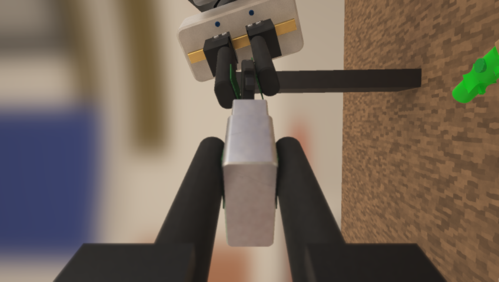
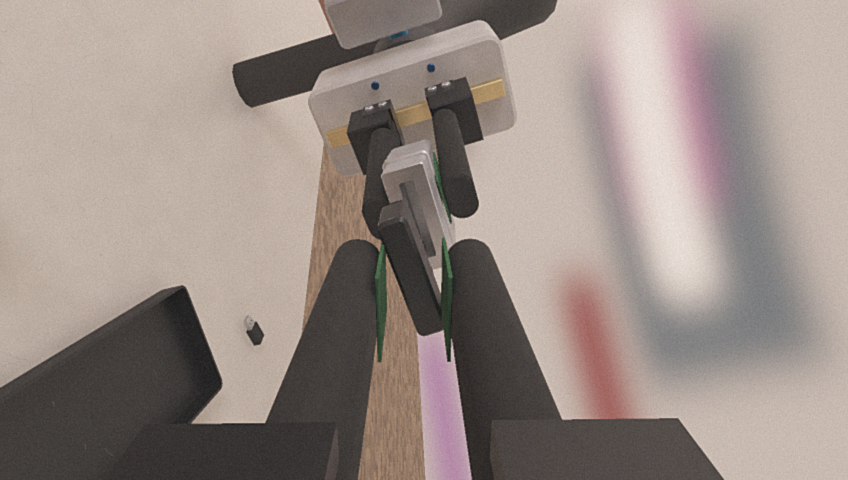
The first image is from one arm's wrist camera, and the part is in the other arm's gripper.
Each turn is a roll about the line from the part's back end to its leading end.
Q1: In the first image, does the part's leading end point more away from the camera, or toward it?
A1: Toward
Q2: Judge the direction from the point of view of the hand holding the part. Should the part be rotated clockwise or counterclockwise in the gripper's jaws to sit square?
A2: Clockwise
